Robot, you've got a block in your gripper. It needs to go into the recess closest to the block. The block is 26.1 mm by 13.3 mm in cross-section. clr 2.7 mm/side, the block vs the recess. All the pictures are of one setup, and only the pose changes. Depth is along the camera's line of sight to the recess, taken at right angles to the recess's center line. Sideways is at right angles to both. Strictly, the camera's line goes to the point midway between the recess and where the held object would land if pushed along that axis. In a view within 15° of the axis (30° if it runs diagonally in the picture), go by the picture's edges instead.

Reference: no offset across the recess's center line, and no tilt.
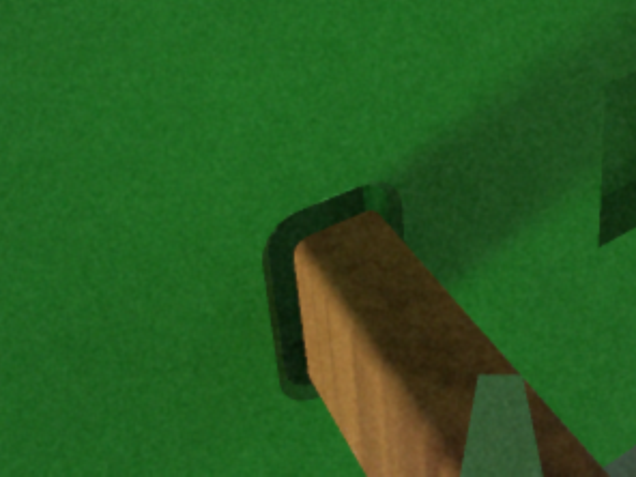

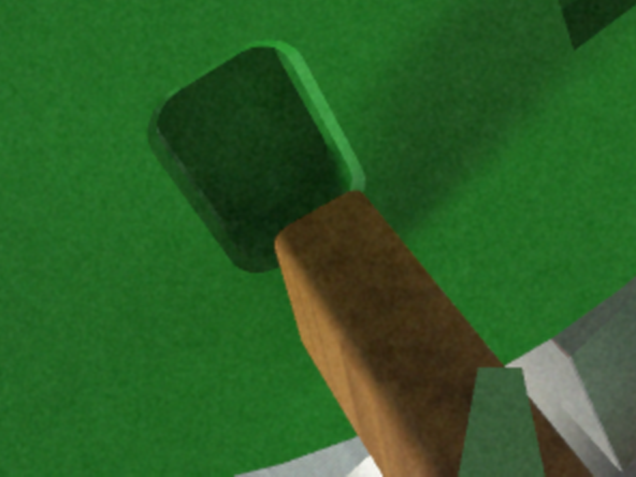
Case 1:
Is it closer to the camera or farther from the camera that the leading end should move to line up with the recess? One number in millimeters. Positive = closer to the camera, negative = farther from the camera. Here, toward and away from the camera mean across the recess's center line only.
+18

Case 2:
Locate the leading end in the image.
[329, 266]

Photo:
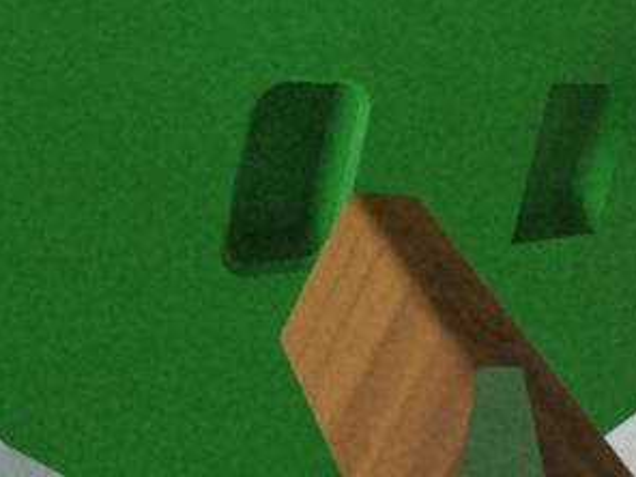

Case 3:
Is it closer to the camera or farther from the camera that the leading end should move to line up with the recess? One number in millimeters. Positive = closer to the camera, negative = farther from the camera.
+4

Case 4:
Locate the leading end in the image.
[349, 266]
